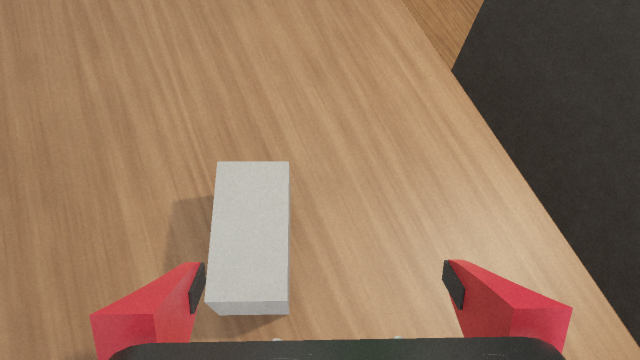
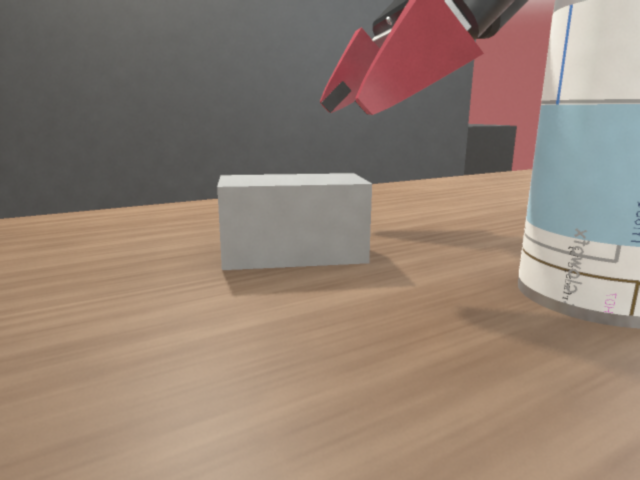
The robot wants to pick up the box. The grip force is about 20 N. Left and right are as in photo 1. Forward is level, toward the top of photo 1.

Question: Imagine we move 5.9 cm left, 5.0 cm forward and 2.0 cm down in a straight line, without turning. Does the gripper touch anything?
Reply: No.
